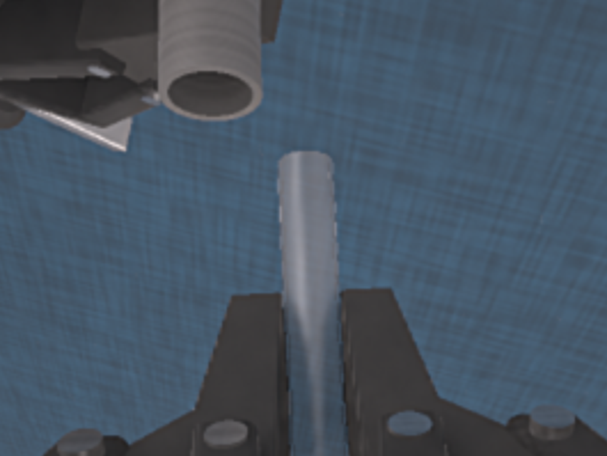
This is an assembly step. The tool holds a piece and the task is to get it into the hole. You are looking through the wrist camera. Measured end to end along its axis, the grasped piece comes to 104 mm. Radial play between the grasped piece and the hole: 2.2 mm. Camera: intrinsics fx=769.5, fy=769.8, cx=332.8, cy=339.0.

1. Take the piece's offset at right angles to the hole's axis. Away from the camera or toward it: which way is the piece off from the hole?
away
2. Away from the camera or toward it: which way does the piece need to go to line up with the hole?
toward
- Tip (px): (305, 163)
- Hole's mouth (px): (210, 95)
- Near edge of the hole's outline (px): (207, 70)
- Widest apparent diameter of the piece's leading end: 55 px
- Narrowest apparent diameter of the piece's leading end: 24 px
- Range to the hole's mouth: 13.0 cm
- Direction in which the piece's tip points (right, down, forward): [-0.05, -0.97, 0.22]
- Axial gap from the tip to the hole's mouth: 8.6 mm
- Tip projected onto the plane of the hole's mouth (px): (303, 116)
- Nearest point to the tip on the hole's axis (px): (211, 144)
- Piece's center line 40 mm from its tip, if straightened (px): (315, 401)
